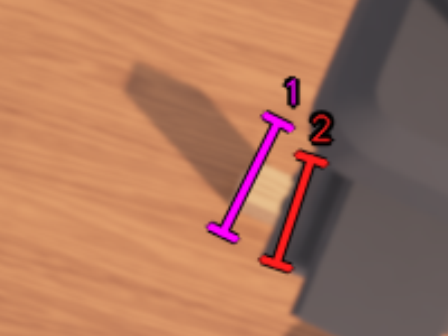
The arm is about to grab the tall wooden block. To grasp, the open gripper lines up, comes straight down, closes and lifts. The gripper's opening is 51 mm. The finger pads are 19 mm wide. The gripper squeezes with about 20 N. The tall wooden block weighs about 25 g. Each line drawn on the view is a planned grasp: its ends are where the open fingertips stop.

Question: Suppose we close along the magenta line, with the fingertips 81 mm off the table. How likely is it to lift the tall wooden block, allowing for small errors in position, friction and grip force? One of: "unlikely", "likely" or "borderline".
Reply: unlikely
